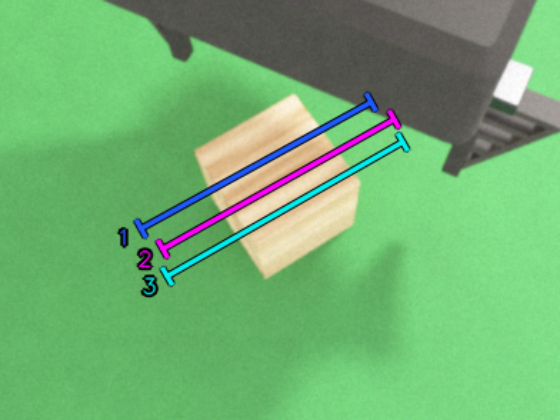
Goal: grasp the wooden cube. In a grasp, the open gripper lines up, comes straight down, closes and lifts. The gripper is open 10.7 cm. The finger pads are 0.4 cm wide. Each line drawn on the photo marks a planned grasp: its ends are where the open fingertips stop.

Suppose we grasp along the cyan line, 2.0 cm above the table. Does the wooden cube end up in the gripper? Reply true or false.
true
